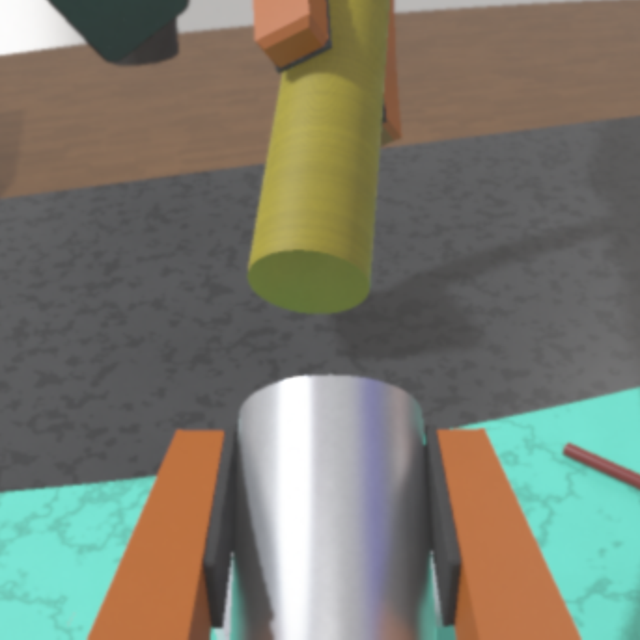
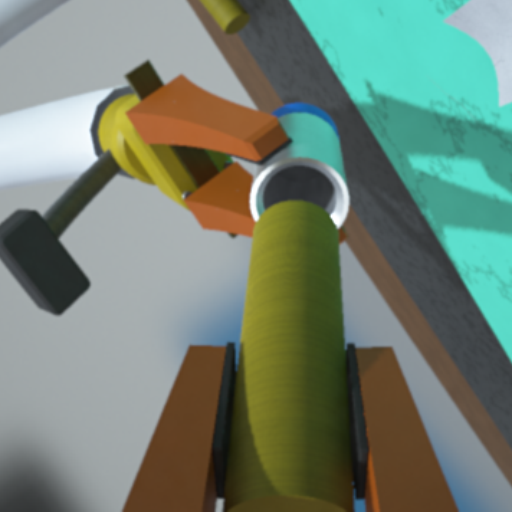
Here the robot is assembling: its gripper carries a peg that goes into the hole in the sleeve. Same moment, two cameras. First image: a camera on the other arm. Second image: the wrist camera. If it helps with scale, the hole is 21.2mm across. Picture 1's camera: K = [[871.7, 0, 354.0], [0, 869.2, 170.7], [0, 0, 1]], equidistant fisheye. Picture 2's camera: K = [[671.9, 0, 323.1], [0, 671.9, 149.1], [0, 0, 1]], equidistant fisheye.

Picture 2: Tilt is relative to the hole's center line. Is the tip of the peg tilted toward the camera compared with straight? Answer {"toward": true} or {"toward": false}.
{"toward": true}

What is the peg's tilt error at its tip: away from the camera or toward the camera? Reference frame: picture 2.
The tip is off by 7° toward the camera.

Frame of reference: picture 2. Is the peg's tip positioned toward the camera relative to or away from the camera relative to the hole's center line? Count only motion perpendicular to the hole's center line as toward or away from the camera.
Toward

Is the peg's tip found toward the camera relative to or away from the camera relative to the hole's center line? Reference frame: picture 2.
Toward

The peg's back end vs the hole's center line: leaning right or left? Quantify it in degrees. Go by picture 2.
Left, 1°

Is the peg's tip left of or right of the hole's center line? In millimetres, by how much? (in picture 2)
Left, 1 mm

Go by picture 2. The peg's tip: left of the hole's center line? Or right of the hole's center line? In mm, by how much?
Left, 1 mm

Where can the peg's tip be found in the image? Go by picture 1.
(308, 283)

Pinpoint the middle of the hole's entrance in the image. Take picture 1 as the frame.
(330, 419)

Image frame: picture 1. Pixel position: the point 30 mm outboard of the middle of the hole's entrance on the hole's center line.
(329, 263)

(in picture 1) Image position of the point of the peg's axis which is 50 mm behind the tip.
(333, 75)

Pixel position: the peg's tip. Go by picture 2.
(295, 236)

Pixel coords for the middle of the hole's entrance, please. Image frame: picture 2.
(299, 202)

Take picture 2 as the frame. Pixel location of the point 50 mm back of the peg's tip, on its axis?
(291, 390)

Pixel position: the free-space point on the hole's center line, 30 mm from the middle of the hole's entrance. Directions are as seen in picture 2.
(300, 256)

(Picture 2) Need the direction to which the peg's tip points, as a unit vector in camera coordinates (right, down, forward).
[-0.02, -0.47, 0.88]

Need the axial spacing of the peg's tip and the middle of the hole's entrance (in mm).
26 mm

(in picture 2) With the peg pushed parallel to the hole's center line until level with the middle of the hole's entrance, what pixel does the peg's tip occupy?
(295, 191)

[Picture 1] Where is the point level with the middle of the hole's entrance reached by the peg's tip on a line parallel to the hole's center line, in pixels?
(307, 421)

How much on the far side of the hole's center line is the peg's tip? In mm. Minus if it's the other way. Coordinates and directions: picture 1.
1

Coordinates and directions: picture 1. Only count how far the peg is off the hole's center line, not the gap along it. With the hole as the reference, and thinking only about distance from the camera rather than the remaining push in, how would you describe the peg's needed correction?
Closer to the camera
